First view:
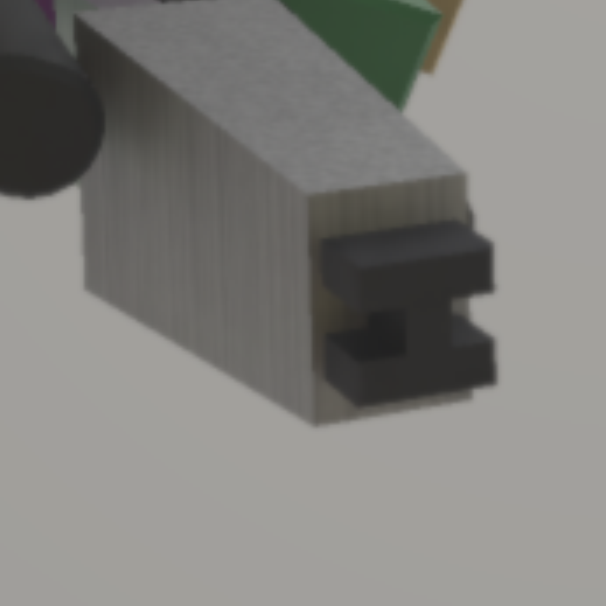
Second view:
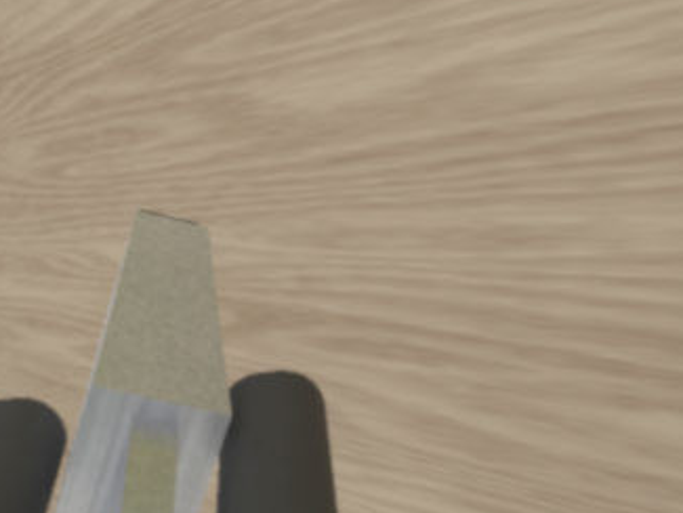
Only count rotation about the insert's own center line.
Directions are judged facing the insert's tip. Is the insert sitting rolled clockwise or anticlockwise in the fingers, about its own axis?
Anticlockwise
